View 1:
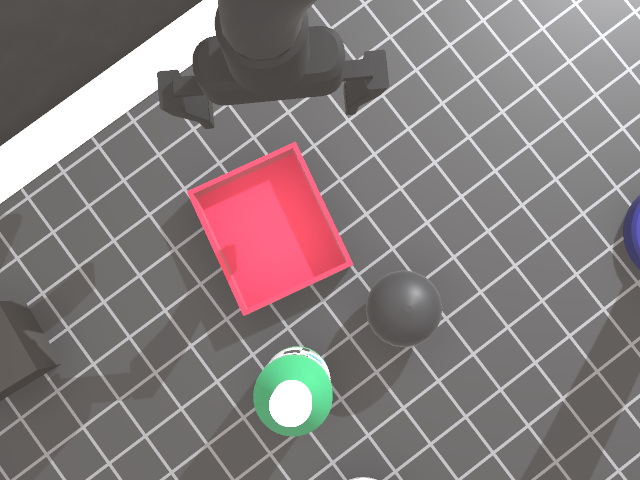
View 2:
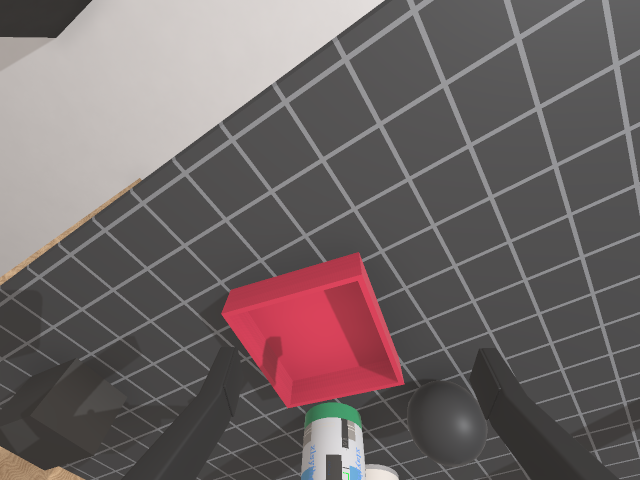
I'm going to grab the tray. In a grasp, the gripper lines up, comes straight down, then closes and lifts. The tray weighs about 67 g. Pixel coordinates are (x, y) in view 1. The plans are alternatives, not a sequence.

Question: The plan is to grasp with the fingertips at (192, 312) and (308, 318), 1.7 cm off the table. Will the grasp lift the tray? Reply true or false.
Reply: false

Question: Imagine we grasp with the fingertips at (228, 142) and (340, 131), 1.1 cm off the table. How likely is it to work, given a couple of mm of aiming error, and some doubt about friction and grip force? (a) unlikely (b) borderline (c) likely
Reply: a

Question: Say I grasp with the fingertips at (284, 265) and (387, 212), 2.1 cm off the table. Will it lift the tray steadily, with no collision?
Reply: Yes.

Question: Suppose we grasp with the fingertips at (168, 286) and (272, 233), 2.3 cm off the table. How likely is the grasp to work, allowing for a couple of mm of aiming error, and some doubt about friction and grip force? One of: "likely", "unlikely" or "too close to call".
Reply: likely

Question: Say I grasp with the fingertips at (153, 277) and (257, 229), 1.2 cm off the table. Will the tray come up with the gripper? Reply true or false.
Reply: true

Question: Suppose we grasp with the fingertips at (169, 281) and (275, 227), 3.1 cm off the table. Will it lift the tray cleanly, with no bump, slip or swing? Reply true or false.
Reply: false

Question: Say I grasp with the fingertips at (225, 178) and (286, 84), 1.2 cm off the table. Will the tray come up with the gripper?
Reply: No

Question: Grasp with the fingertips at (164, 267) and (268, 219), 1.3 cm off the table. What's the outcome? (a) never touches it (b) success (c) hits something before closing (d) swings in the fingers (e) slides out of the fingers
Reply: b

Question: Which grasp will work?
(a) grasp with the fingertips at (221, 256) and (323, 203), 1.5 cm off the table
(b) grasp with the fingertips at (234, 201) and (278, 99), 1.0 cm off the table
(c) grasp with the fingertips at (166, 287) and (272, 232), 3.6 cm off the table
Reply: (b)
